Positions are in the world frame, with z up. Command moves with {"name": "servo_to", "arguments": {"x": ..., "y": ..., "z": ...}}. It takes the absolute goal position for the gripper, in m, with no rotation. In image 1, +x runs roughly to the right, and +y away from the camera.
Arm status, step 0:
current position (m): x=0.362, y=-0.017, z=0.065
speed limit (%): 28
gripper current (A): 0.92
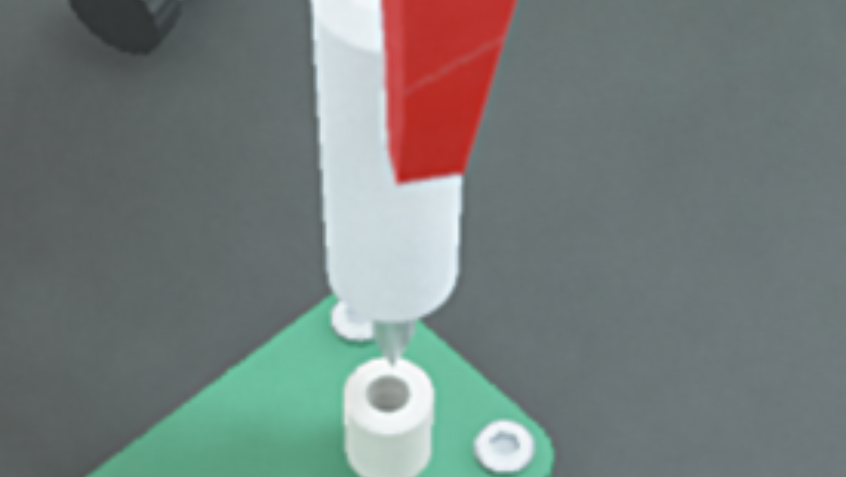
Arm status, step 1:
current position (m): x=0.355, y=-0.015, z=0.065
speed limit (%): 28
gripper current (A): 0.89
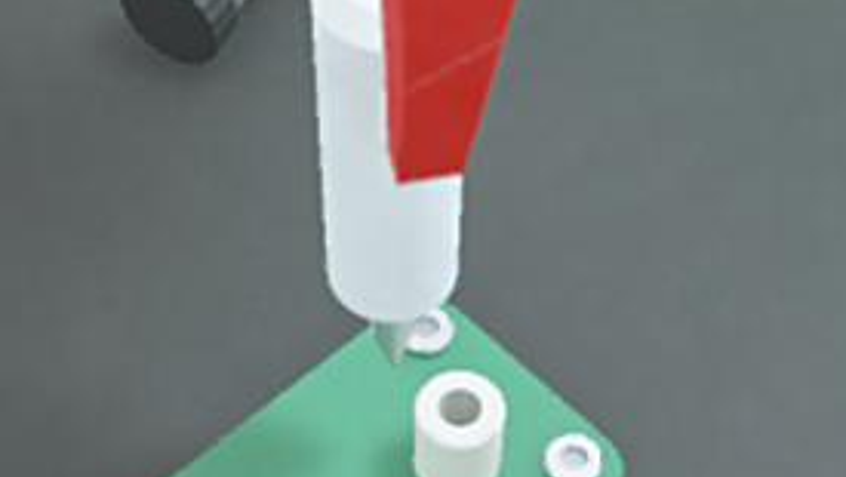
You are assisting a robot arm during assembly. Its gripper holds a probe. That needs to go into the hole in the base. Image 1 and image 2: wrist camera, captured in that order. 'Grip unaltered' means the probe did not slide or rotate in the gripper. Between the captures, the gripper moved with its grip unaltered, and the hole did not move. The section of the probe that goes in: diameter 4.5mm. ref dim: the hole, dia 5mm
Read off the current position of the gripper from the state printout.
x=0.355, y=-0.015, z=0.065
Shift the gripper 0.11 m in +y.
{"name": "servo_to", "arguments": {"x": 0.355, "y": 0.095, "z": 0.065}}
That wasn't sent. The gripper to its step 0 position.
{"name": "servo_to", "arguments": {"x": 0.362, "y": -0.017, "z": 0.065}}
